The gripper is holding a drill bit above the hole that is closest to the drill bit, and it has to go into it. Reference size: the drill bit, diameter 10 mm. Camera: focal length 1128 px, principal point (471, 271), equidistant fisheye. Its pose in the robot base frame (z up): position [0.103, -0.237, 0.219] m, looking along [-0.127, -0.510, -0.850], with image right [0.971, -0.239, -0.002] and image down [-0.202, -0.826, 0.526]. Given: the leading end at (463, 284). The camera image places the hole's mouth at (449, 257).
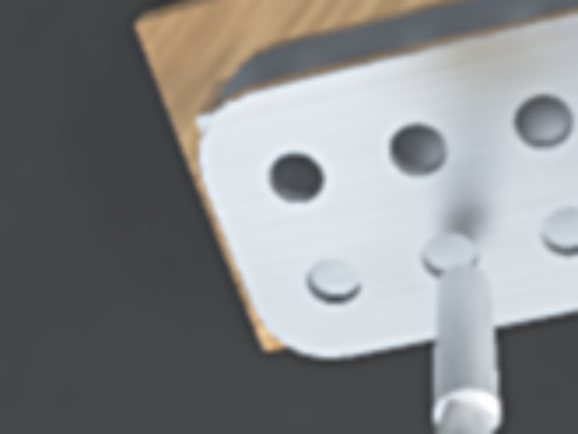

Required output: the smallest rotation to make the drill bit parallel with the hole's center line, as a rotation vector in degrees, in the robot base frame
[1, -1, 0]
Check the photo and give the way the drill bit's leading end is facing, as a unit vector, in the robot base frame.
[-0.03, -0.02, -1.00]
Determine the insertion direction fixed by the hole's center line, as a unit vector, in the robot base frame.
[0.00, 0.00, -1.00]
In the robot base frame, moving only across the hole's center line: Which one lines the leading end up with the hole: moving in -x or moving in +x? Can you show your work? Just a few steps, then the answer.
Move right ≈ -2.7 mm, along [0.96, -0.27, 0.00]
Move away from the camera ≈ 0.8 mm, along [-0.27, -0.96, 0.00]
x: -2.7 × 0.96 + 0.8 × -0.27 = -2.8 mm
Answer: -x
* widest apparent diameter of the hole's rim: 56 px
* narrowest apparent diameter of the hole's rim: 48 px
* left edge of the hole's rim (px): (421, 256)
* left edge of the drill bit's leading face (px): (441, 284)
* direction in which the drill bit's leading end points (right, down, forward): [-0.02, -0.51, 0.86]
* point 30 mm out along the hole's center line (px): (446, 348)
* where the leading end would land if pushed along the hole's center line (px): (463, 254)
